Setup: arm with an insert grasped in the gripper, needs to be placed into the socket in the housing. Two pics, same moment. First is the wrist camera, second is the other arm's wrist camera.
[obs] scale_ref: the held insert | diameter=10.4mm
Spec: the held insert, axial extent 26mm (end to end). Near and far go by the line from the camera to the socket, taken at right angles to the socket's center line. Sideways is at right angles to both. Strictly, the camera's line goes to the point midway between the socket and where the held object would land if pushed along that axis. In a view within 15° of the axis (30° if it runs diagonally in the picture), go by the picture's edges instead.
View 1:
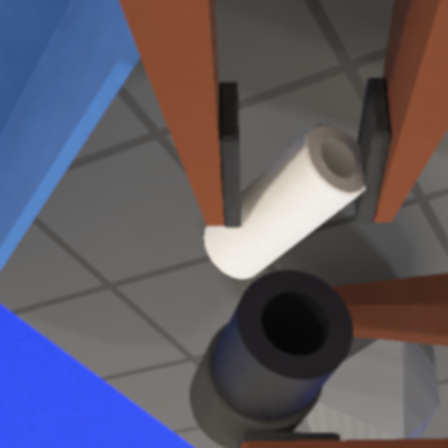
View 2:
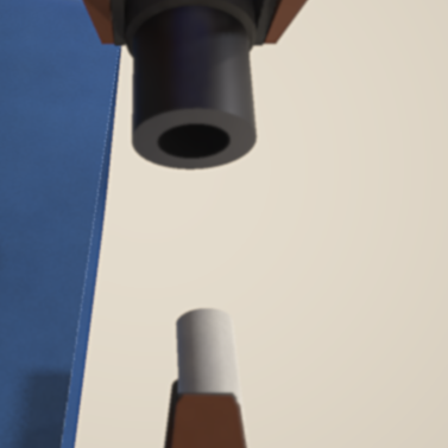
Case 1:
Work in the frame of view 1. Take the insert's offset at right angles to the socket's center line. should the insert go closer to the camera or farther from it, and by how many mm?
farther from the camera, 10.1 mm

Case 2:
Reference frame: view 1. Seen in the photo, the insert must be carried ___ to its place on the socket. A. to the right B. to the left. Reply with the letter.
A

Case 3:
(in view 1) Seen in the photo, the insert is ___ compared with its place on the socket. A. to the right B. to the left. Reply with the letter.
B

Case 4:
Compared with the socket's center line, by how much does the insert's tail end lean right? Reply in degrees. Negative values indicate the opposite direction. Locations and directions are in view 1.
17

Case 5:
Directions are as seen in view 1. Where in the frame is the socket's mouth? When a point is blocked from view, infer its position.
[295, 323]

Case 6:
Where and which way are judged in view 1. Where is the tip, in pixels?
[234, 246]

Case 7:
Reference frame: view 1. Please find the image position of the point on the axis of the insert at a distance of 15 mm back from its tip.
[291, 198]

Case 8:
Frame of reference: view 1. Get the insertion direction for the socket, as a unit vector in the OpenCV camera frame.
[-0.23, 0.37, 0.90]

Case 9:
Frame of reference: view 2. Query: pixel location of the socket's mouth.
[193, 141]

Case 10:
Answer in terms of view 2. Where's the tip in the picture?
[204, 323]

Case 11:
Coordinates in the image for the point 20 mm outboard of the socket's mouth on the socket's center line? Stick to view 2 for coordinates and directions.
[197, 249]

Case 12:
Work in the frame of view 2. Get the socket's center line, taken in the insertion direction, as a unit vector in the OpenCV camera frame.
[0.00, -0.89, 0.45]

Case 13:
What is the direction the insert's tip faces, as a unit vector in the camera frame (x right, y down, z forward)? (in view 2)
[-0.01, -0.70, 0.71]

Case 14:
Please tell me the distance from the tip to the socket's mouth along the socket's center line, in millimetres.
27.9 mm

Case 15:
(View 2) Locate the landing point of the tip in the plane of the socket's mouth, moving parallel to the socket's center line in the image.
[198, 185]

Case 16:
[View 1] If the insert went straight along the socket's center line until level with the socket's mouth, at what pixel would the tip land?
[199, 325]
